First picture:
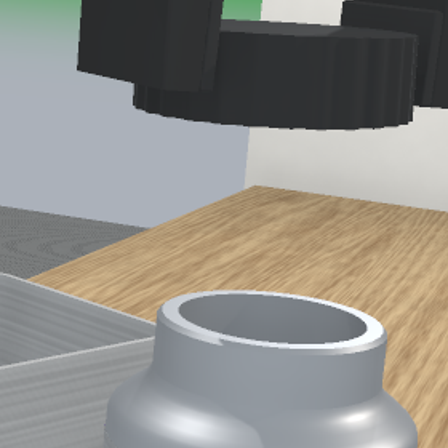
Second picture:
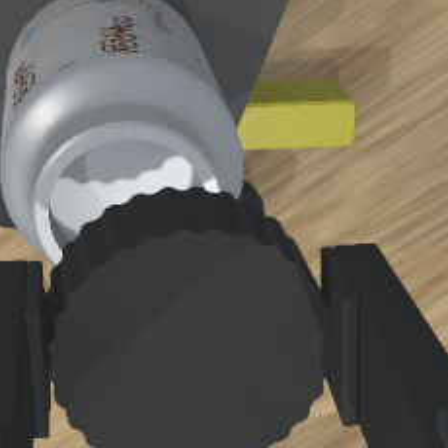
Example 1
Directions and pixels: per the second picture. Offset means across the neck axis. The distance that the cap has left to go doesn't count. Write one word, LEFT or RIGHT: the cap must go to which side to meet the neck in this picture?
LEFT

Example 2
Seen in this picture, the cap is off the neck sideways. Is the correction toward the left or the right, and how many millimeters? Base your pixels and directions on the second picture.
Toward the left, 6 mm

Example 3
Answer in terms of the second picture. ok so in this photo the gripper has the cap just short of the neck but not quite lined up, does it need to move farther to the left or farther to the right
farther to the left

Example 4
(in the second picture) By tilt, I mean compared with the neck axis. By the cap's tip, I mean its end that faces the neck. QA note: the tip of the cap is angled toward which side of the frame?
Left
